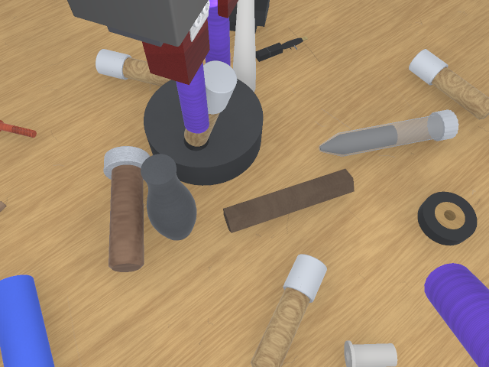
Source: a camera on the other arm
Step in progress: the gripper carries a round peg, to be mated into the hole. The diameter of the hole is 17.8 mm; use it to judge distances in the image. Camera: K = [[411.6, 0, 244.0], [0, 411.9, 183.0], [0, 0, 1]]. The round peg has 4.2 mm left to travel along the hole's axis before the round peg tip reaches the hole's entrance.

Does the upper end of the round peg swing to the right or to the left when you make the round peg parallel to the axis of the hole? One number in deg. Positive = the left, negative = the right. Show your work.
Tip at (195, 136)
50 mm back along its center line: (210, 99)
If it were straight, that would be at (188, 88)
The difference has a component of 19.9 px to the right
At about 1.7 px/mm, that's 19.9 / 1.7 = 11.7 mm
Its upper end leans asin(11.7 / 50) = 14° that way, so its tip points to the left
Answer: 14
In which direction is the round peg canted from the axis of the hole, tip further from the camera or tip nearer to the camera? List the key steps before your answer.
Tip at (195, 136)
50 mm back along its center line: (210, 99)
If it were straight, that would be at (188, 88)
The difference has a component of 11.1 px nearer to the camera
At about 1.32 px/mm, that's 11.1 / 1.32 = 8.4 mm
Its upper end leans asin(8.4 / 50) = 10° that way, so its tip points further from the camera
Answer: Further
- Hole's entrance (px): (196, 140)
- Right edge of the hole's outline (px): (208, 138)
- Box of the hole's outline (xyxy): [183, 130, 208, 150]
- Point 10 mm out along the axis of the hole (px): (195, 132)
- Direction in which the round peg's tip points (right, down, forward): [-0.28, 0.34, 0.90]
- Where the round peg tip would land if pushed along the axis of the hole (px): (196, 140)
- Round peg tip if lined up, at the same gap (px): (195, 136)
